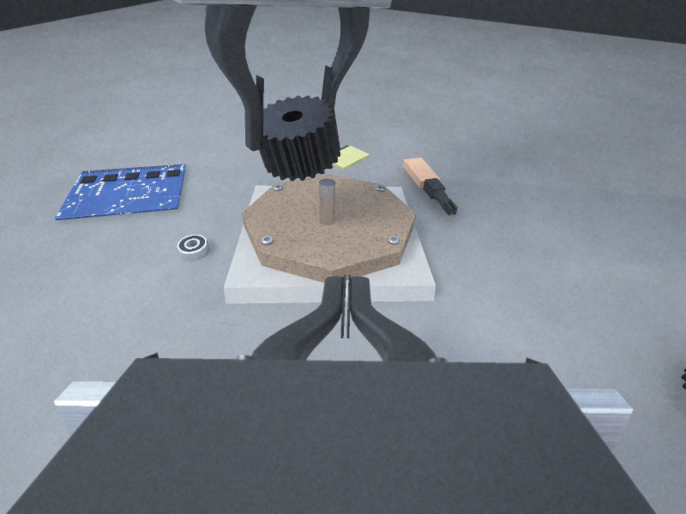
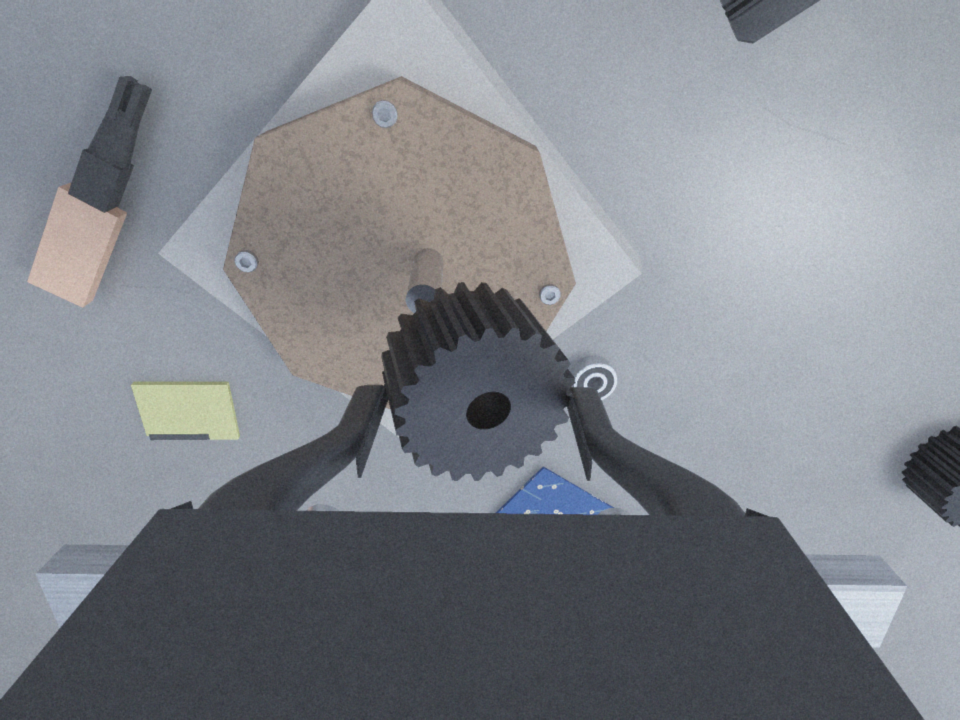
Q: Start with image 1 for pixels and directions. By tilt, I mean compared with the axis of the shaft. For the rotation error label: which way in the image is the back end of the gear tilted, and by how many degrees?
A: Left, 10°

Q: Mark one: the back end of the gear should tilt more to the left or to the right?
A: right

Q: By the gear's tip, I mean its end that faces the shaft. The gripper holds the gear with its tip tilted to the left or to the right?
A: The tip is tilted to the right.

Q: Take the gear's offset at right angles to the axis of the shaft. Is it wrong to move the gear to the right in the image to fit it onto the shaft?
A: No

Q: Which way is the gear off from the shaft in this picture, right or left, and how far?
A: Left, 12.5 mm

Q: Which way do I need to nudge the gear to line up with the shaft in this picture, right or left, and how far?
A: Right, 12.5 mm

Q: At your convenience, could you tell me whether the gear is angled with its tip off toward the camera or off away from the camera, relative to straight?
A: Away

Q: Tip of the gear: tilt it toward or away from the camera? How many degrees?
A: Toward, 11°

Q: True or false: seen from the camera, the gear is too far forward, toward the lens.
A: True

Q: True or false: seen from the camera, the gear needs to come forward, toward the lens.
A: False
